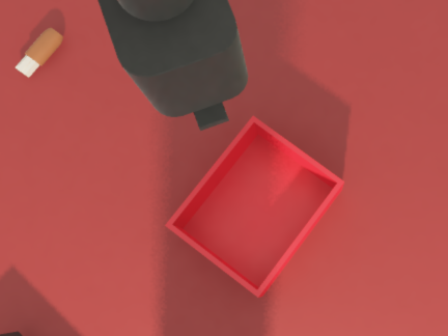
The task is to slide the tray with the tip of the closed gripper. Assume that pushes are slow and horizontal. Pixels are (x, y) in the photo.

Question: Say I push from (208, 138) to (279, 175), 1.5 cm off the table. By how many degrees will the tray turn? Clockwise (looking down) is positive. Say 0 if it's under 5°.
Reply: 31
